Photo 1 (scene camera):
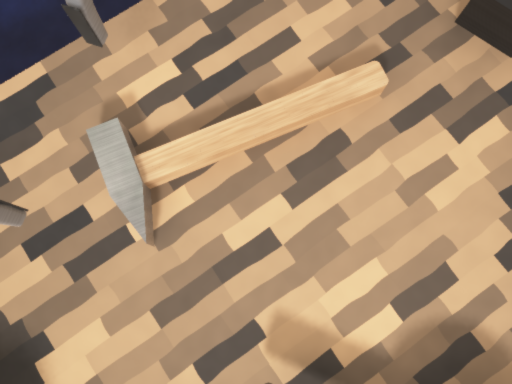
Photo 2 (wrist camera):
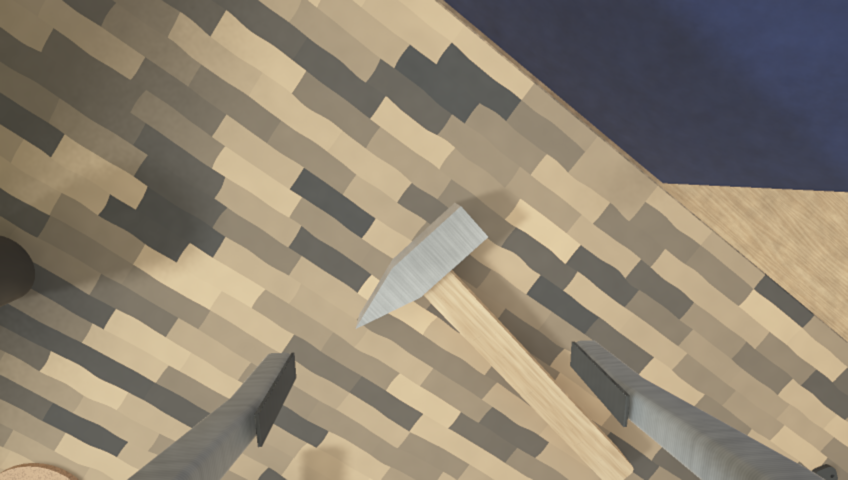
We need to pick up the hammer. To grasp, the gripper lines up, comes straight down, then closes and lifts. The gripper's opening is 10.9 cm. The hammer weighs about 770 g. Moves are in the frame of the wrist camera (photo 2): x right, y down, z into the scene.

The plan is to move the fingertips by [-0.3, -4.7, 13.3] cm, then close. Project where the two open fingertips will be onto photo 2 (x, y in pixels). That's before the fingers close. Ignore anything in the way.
[353, 242] and [497, 239]

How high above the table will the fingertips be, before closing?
1.8 cm

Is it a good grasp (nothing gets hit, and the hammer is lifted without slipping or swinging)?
No.

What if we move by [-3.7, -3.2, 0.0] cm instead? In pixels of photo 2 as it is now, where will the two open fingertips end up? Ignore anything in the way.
[200, 283] and [479, 275]

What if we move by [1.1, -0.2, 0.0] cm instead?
[323, 359] and [597, 348]

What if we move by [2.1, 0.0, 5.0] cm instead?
[369, 332] and [573, 325]

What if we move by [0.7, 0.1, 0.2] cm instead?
[316, 365] and [586, 354]
